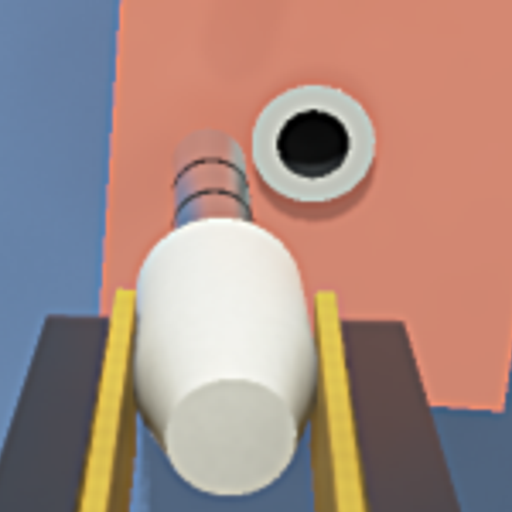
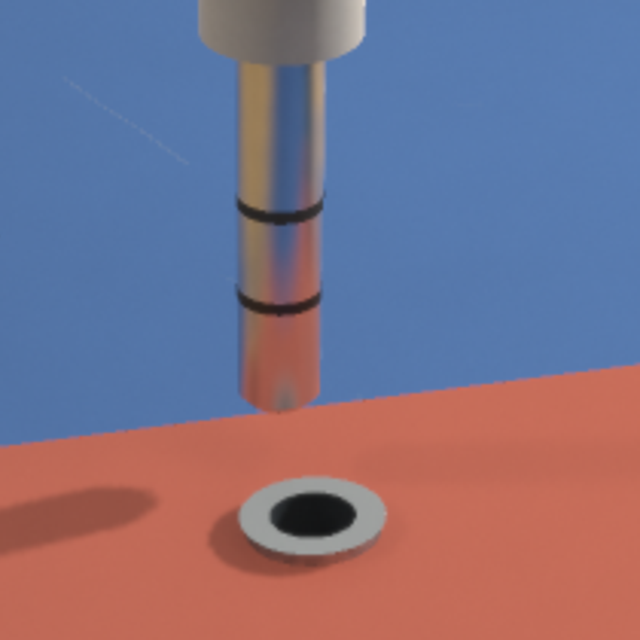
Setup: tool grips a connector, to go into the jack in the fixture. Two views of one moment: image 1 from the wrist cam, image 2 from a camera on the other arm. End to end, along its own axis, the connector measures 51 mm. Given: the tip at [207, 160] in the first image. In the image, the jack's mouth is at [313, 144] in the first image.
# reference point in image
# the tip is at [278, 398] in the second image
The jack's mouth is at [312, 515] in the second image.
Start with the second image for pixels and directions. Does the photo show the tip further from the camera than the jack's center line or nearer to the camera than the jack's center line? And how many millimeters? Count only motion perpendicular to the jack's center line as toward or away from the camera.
9.1 mm further

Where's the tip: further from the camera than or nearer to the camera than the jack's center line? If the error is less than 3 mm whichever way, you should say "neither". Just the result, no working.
further

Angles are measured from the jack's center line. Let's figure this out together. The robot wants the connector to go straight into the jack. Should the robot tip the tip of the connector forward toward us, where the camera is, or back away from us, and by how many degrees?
Forward toward us, 2 degrees.

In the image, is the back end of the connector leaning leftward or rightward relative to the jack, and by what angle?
Rightward, 2°

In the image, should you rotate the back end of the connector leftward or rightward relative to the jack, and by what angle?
Leftward, 2°

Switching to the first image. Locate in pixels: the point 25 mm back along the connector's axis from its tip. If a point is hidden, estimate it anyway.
[216, 269]

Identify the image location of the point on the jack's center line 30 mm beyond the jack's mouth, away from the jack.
[331, 281]

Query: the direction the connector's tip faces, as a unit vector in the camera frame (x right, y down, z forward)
[-0.04, -0.31, 0.95]

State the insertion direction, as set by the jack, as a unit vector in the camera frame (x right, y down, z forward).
[0.00, -0.33, 0.94]

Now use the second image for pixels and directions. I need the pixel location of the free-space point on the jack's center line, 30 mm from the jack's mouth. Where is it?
[301, 143]

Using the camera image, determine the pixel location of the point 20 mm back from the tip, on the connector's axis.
[280, 160]

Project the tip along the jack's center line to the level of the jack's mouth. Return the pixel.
[280, 454]

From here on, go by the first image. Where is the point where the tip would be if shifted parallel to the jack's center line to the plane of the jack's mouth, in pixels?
[208, 141]
